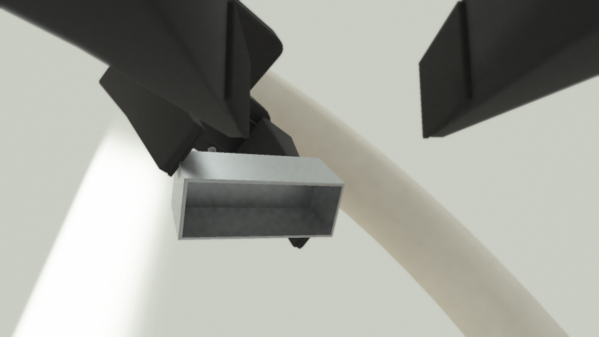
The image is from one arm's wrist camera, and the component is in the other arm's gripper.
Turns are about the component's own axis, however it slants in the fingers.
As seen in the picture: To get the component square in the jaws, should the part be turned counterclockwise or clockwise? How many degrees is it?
30° clockwise
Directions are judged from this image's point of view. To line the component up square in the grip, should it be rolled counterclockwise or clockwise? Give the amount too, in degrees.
30° clockwise
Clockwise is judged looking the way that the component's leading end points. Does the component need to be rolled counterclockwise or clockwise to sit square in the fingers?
Counterclockwise
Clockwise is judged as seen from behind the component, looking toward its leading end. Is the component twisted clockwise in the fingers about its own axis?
Yes
